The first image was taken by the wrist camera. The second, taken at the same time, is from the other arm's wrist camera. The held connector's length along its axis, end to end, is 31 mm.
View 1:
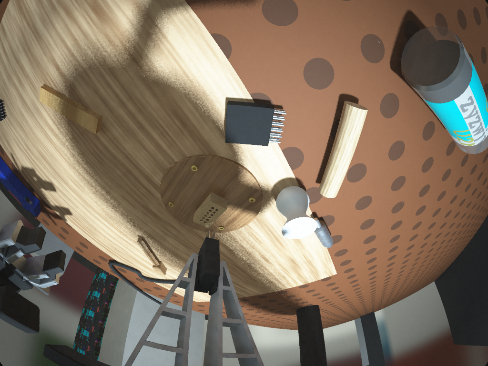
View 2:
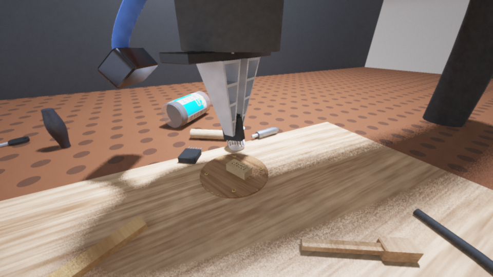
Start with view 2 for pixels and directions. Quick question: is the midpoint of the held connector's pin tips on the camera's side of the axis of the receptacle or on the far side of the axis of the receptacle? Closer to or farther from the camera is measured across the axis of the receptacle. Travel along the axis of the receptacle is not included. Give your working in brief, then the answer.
View 2: tip at (235, 145), receptacle at (238, 165)
View 1: tip at (207, 241), receptacle at (208, 215)
Let g be the gap along the axis, d the offset away from view 2's camera, and s the offset to the right in view 2
s ≈ -3.4 mm
In view 2 it looks 22.0 mm out along the axis: 0.81 g + 0.58 d + 0.01 s = 22.0
In view 1 it looks 1.7 mm across the axis (right is positive): 0.94 d + 0.34 s = 1.7
Solving: g = 25.0 mm, d = 3.0 mm
So: far side
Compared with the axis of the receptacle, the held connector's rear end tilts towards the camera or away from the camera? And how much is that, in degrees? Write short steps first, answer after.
If it were straight, the held connector would be seen about 61° from end-on
It's seen about 68° from end-on
Its rear end leans 68 - 61 = 7° away from the camera, so its tip points towards the camera
So: away, 7°
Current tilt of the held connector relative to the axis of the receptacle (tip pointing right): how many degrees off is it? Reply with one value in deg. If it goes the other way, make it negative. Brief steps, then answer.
Tip at (235, 145)
10 mm back along its center line: (234, 136)
If it were straight, that would be at (235, 137)
The difference has a component of 1.3 px left
At about 0.94 px/mm, that's 1.3 / 0.94 = 1.4 mm
Its rear end leans asin(1.4 / 10) = 8° that way, so its tip points right
So: 8
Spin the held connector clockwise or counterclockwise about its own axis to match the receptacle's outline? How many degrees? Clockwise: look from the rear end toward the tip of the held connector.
clockwise, 11°
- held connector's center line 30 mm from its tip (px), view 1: (206, 282)
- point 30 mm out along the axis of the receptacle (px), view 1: (203, 250)
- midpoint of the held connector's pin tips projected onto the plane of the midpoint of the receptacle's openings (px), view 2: (236, 164)
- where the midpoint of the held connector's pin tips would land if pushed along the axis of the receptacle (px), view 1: (211, 212)
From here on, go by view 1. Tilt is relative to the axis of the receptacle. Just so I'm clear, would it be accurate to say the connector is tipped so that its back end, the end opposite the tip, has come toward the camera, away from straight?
Yes
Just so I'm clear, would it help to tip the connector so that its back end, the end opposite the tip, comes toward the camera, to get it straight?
No
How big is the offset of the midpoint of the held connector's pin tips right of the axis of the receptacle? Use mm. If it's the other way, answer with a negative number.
1.7
